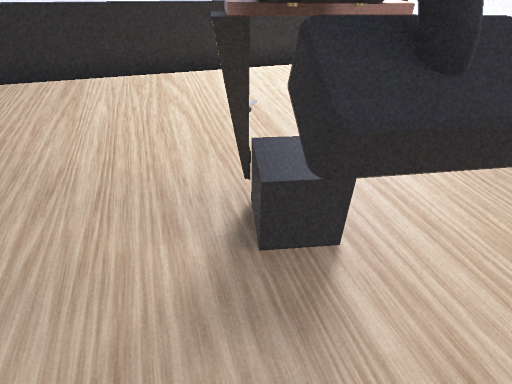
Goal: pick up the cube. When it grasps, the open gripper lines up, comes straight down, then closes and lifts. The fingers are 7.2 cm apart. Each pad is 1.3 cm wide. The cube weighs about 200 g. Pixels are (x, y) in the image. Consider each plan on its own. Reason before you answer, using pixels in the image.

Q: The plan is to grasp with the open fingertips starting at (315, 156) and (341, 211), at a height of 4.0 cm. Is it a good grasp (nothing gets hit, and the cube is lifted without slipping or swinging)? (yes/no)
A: Way in: clear.
The fingers overlap it by 2.1 cm from their tips.
Width at the pads: 6.0 cm
Once gripped, the pads press on it head-on.
Weight: about 200 g
Center of mass: (295, 190), 2.2 cm horizontally from the middle of where it's gripped
The pads can hold that.
Answer: yes

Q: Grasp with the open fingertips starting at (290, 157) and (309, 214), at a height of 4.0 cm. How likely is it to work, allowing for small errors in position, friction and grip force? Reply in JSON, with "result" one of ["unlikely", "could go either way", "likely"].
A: Way in: clear.
The fingers overlap it by 2.1 cm from their tips.
Width at the pads: 6.0 cm
Once gripped, the pads press on it head-on.
Weight: about 200 g
Center of mass: (295, 190), 0.1 cm horizontally from the middle of where it's gripped
The pads can hold that.
Answer: {"result": "likely"}

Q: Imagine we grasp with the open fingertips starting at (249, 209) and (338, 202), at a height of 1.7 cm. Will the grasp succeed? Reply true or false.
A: Way in: clear.
The fingers overlap it by 4.4 cm from their tips.
Width at the pads: 6.0 cm
Once gripped, the pads press on it head-on.
Weight: about 200 g
Center of mass: (295, 190), 0.2 cm horizontally from the middle of where it's gripped
The pads can hold that.
Answer: true

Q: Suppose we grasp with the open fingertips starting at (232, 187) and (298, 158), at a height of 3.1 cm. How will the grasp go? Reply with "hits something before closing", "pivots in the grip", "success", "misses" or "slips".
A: Way in: clear.
The fingers overlap it by 3.0 cm from their tips.
They meet a corner or a slope.
That's too steep for friction to hold.
Answer: slips

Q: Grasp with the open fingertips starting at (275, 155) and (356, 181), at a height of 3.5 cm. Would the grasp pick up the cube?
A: Way in: clear.
The fingers overlap it by 2.6 cm from their tips.
They meet a corner or a slope.
That's too steep for friction to hold.
Answer: No

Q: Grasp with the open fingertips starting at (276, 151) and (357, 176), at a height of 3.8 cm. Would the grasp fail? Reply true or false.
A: Way in: clear.
The fingers overlap it by 2.3 cm from their tips.
They meet a corner or a slope.
That's too steep for friction to hold.
Answer: true

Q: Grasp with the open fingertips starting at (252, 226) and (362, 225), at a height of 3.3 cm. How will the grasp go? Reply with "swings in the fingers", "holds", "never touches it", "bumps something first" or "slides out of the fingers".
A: Way in: clear.
Between the pads: nothing. They close 0.4 cm to the side of it.
Answer: never touches it

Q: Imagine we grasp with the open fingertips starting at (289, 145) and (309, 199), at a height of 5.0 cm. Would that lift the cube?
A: Way in: clear.
The fingers overlap it by 1.1 cm from their tips.
Width at the pads: 6.0 cm
Once gripped, the pads press on it head-on.
Weight: about 200 g
Center of mass: (295, 190), 0.0 cm horizontally from the middle of where it's gripped
The pads can hold that.
Answer: Yes.
